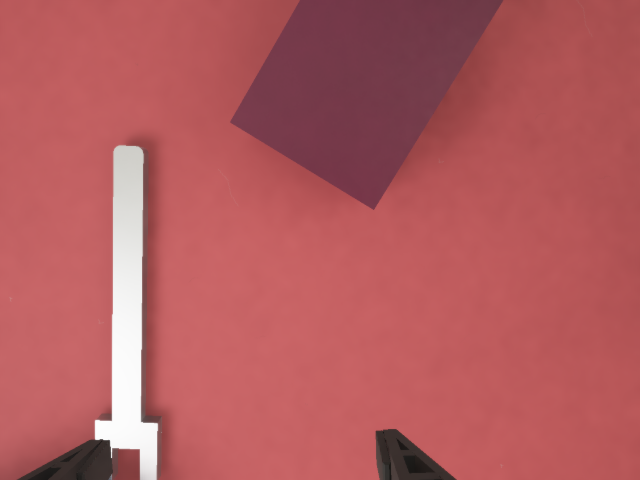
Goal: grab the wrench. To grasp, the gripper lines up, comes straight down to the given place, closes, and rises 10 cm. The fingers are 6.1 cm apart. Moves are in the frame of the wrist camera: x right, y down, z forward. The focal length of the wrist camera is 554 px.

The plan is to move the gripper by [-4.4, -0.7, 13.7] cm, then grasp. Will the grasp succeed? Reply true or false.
false
